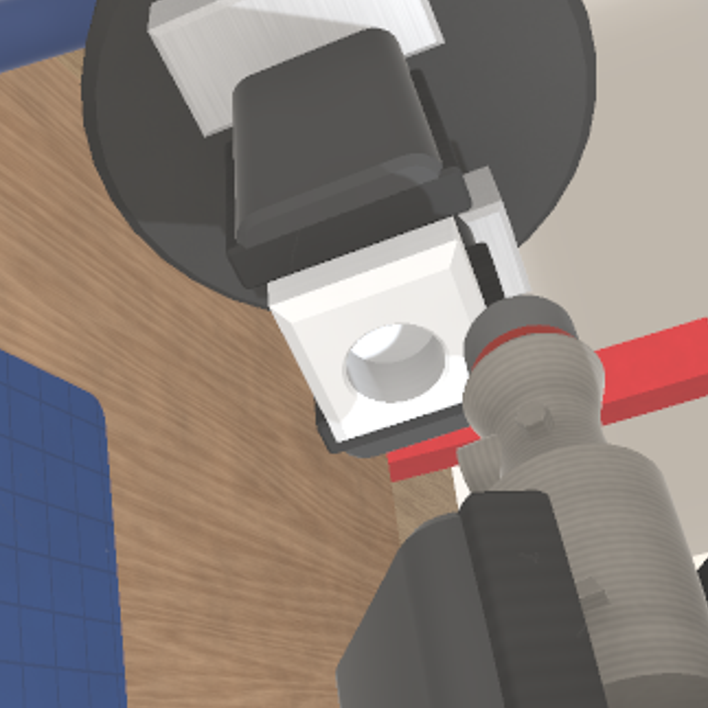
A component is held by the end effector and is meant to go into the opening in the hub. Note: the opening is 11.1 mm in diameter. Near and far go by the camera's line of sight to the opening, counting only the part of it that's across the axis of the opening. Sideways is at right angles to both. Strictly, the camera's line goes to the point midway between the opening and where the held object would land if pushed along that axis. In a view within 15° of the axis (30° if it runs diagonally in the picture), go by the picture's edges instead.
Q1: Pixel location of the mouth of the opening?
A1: (396, 367)
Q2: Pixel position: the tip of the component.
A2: (518, 340)
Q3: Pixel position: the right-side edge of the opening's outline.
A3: (445, 354)
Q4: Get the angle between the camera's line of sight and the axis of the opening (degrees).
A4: 40
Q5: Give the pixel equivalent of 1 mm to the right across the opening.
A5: 9.0
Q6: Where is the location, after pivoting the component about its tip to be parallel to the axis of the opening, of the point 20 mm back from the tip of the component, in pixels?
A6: (565, 495)
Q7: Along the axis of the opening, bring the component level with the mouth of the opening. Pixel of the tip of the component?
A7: (492, 262)
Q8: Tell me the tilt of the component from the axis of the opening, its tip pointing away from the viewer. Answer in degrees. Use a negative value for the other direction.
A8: 1
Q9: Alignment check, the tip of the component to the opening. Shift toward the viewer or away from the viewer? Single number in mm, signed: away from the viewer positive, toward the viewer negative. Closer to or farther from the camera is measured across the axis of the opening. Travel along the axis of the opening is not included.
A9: 10
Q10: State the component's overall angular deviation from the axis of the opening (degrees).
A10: 1
